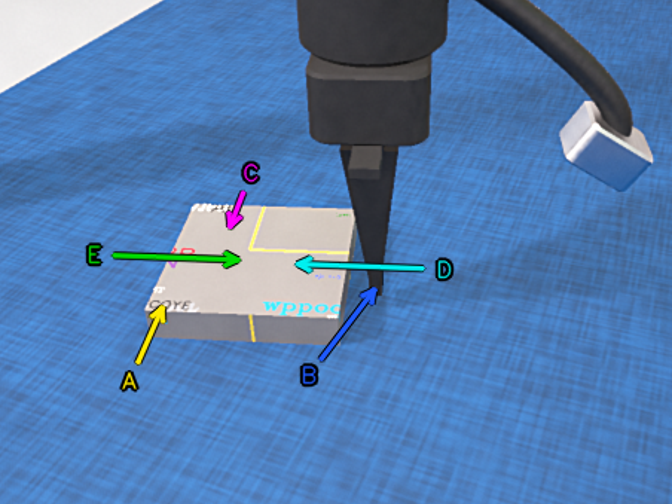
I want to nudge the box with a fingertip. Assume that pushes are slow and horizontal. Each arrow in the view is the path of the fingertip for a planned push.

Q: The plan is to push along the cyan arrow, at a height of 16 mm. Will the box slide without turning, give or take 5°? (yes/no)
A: yes
